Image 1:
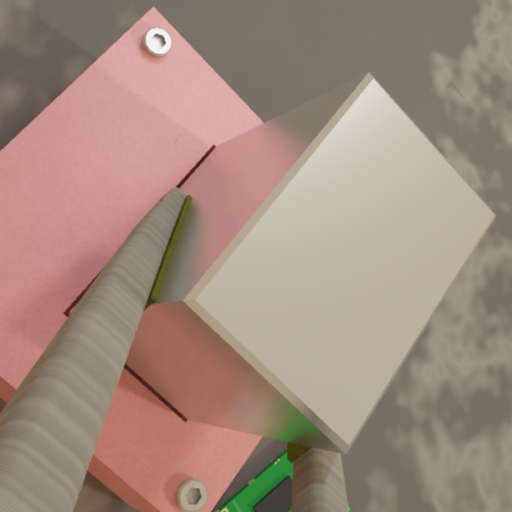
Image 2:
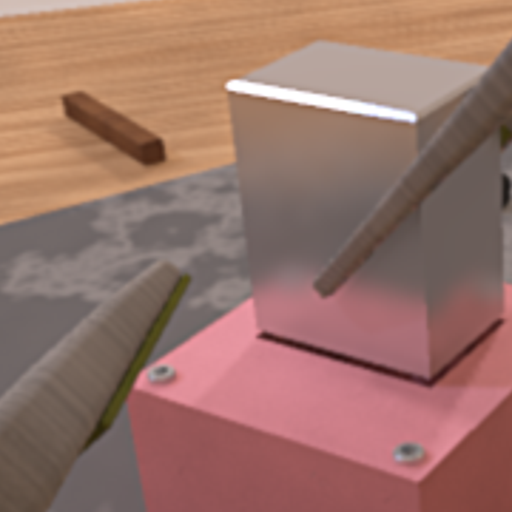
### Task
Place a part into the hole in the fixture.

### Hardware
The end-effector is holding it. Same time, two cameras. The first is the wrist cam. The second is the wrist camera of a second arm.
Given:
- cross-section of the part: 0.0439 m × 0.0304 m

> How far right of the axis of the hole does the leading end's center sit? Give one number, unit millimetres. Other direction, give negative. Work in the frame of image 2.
0.0
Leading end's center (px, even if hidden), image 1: (202, 277)
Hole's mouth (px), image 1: (200, 278)
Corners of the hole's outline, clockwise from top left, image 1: (213, 144), (315, 248), (185, 422), (62, 313)
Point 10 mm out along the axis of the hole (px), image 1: (221, 274)
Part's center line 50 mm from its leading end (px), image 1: (338, 256)
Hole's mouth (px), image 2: (381, 328)
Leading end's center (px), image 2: (381, 324)
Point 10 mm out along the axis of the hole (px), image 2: (378, 287)
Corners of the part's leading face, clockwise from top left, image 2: (262, 331), (339, 276), (499, 317), (428, 379)
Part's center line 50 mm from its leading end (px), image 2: (364, 103)
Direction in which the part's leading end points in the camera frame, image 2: [0.05, 0.88, 0.48]
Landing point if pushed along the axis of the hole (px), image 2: (381, 328)
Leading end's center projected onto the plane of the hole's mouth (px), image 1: (199, 278)
